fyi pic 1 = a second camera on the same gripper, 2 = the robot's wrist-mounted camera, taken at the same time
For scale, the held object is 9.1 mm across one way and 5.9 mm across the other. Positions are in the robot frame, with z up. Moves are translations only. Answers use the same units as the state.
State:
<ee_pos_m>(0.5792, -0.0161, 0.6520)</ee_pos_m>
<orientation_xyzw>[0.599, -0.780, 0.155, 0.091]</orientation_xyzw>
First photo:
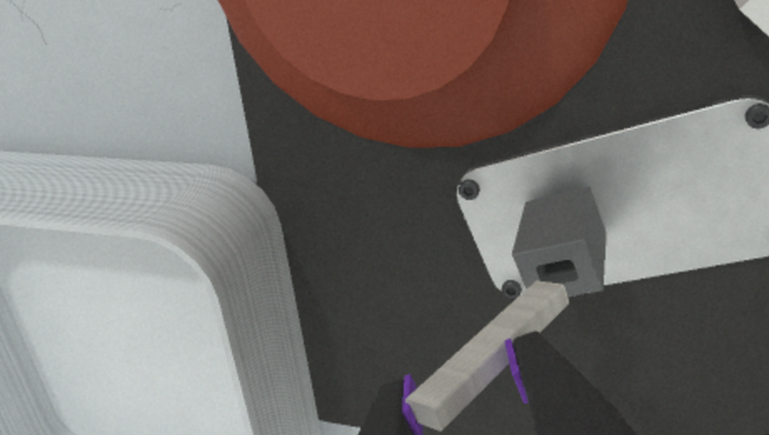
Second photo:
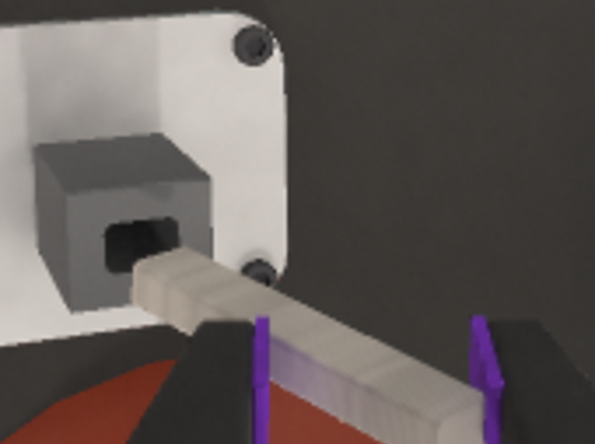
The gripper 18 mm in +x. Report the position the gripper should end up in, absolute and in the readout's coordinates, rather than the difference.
(0.5972, -0.0161, 0.6520)

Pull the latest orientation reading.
[0.599, -0.780, 0.155, 0.091]
